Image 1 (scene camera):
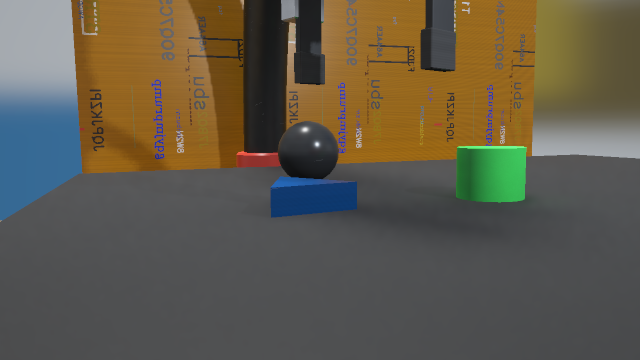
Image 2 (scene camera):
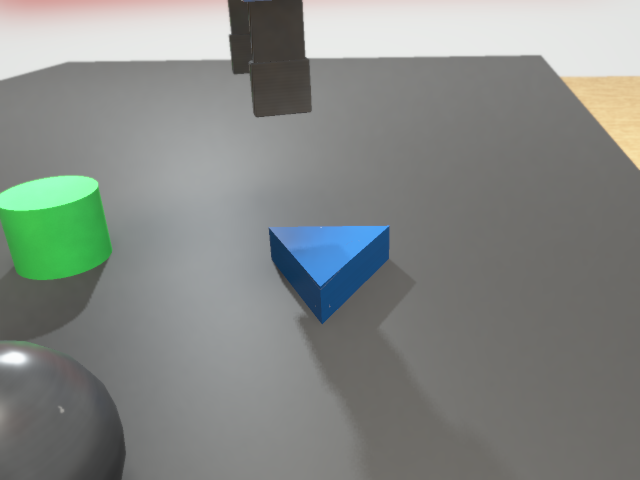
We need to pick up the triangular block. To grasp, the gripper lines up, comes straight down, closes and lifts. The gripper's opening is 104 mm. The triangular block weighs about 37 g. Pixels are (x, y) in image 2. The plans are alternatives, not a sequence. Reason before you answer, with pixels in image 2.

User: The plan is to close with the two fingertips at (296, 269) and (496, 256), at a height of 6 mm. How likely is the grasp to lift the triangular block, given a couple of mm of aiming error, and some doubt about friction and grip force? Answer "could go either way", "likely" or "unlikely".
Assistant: Way in: a finger hits the triangular block at (293, 236).
Answer: unlikely

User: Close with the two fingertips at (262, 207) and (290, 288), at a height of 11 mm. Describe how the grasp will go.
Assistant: Way in: a finger hits the triangular block at (311, 276).
Answer: A finger hits the triangular block on the way in.

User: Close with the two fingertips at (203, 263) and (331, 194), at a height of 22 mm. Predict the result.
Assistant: Way in: clear.
Between the pads: nothing. They close 2 mm short of it.
Answer: The fingers miss it, and close on air.
